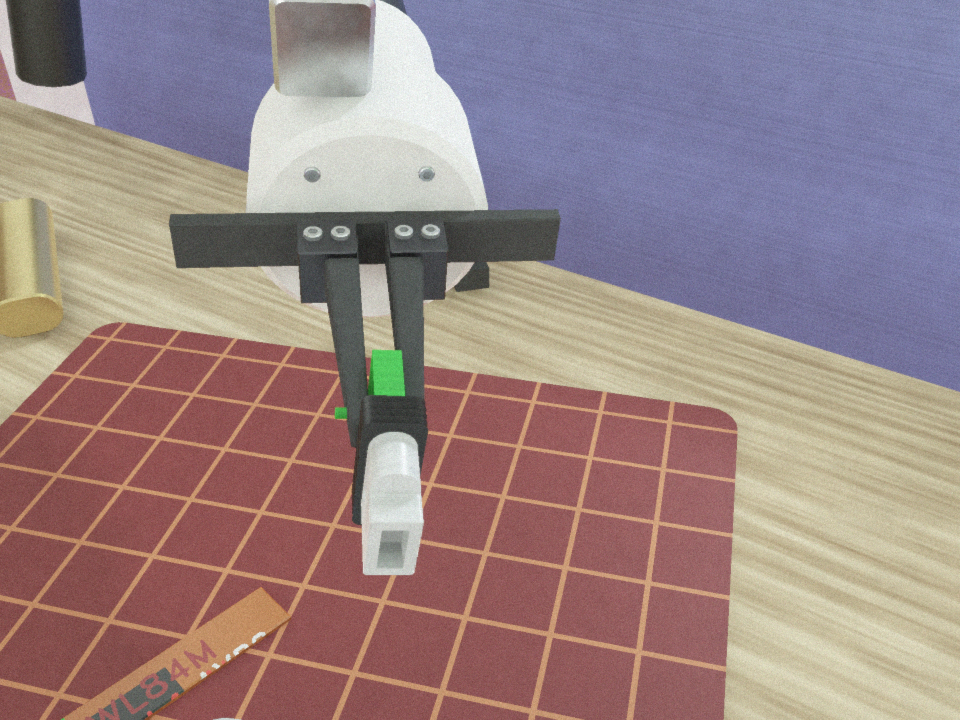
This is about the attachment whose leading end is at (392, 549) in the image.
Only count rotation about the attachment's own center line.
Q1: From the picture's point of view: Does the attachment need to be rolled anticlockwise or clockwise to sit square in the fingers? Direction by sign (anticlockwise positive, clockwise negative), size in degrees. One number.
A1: 5
